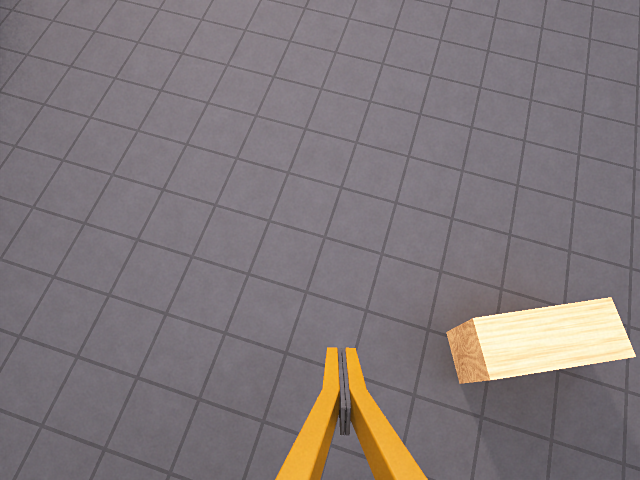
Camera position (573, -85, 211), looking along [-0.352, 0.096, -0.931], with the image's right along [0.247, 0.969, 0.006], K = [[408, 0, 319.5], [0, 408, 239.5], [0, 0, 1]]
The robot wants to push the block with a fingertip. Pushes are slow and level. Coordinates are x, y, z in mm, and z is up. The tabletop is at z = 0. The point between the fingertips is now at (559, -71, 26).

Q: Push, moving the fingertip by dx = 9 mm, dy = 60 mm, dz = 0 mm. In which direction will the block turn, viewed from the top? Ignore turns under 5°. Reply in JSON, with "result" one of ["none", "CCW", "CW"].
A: {"result": "none"}
